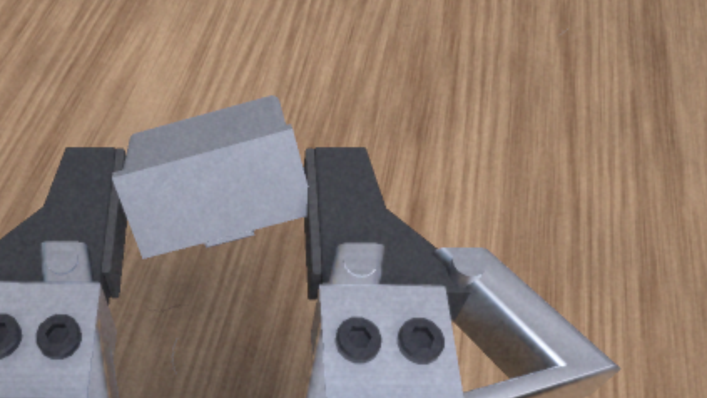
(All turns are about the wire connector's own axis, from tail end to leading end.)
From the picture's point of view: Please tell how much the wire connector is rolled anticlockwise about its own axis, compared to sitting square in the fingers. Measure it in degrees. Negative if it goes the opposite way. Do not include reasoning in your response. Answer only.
15

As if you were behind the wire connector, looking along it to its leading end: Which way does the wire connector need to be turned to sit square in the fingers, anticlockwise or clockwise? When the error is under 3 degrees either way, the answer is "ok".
Clockwise

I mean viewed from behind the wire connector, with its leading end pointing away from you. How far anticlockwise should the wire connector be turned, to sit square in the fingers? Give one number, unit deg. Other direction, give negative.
-15

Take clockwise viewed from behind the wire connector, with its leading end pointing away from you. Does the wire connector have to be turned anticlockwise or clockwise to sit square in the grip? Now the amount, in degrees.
Clockwise, 15 degrees
